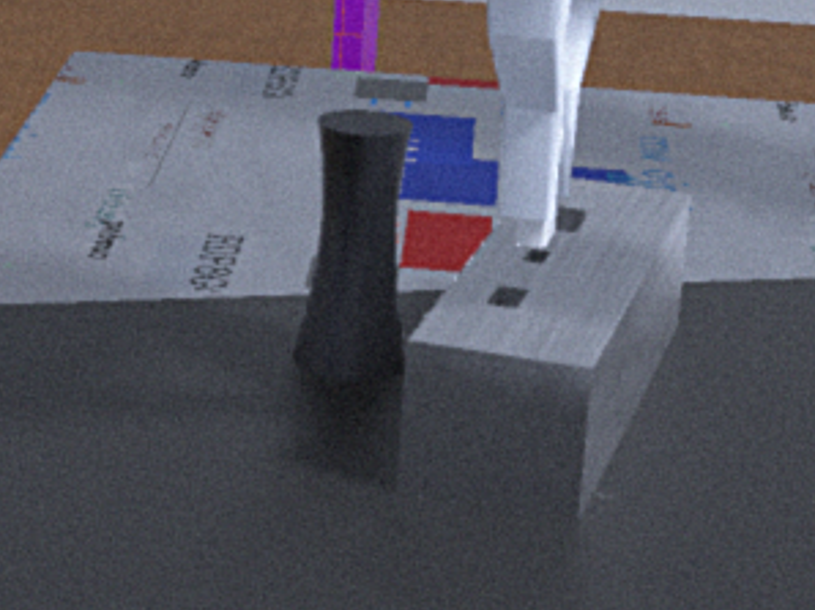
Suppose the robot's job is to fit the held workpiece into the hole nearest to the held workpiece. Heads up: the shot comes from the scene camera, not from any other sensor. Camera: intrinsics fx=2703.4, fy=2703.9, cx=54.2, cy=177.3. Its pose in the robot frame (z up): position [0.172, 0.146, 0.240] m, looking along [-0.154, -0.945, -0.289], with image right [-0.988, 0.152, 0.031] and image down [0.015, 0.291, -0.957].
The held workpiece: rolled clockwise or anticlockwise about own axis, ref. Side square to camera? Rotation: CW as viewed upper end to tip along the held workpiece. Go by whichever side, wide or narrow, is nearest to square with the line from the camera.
Clockwise
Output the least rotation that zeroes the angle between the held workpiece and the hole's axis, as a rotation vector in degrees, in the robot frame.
[0, 0, 0]
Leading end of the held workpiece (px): (534, 238)
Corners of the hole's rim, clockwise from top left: (498, 285), (530, 289), (517, 309), (484, 304)
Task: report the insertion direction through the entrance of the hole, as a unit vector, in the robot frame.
[0.00, 0.00, -1.00]
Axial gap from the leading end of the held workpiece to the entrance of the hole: 17.1 mm
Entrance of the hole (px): (507, 296)
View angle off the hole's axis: 71 degrees
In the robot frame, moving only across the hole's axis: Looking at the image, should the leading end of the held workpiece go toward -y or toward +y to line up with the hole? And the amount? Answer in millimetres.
-y, 9.1 mm
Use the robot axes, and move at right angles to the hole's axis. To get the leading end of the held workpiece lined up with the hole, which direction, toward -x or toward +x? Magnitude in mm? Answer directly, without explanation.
+x, 2.0 mm
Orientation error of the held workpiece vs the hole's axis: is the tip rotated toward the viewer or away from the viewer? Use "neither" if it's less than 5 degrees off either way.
neither
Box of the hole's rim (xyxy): [484, 285, 530, 309]
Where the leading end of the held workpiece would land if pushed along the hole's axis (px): (528, 310)
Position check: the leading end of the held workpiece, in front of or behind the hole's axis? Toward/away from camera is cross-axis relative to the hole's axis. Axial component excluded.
In front
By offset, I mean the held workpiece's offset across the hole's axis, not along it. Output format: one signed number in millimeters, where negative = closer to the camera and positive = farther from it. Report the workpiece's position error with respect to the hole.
-8.0
